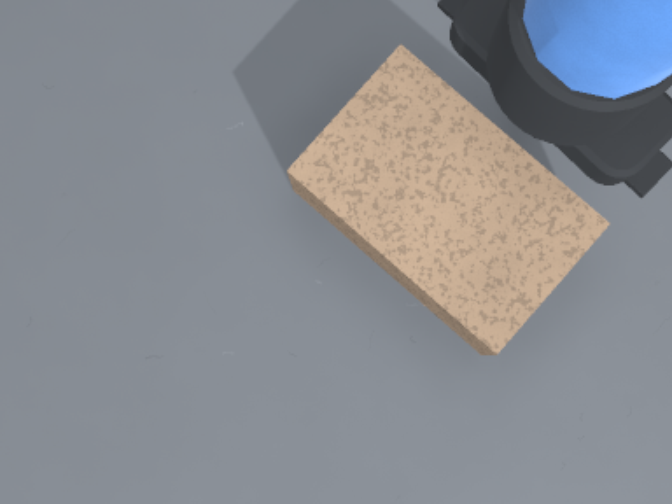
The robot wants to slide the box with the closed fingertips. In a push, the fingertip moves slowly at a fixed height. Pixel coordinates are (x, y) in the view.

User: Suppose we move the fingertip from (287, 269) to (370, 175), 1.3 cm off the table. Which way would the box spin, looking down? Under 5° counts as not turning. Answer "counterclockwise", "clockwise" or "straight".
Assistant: clockwise
